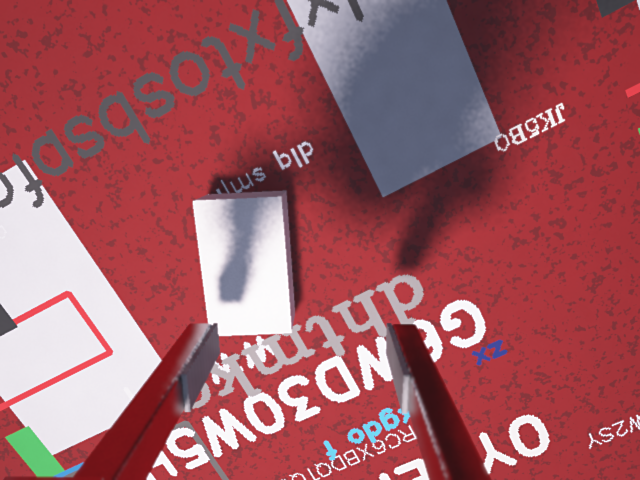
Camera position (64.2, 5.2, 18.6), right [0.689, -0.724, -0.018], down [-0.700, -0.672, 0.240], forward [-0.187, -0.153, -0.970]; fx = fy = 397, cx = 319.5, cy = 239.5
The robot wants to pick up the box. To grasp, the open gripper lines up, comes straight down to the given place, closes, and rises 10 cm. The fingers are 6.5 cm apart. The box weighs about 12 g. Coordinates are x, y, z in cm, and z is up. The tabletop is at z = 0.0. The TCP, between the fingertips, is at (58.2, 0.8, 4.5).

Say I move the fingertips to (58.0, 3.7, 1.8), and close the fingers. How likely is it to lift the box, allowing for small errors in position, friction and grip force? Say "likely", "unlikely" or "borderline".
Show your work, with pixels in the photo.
Open fingertips: (182, 269) and (327, 269)
Their height above the table: 1.8 cm
Way in: clear.
The fingers overlap it by 0.3 cm from their tips.
Width at the pads: 3.7 cm
Once gripped, the pads press on it head-on.
Weight: about 12 g
Center of mass: (248, 262), 0.1 cm horizontally from the middle of where it's gripped
The pads can hold that.
Answer: likely
